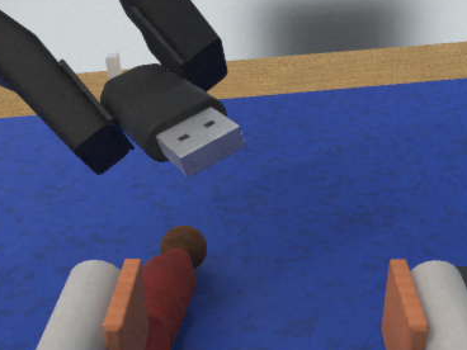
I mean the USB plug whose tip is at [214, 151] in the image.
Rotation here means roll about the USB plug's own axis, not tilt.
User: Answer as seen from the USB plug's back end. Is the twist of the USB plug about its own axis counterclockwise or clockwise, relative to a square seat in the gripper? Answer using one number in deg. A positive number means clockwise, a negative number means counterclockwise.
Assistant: -12.2

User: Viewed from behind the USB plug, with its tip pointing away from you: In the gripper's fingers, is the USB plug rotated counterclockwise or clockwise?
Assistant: Counterclockwise

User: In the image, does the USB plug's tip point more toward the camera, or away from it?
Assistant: Toward
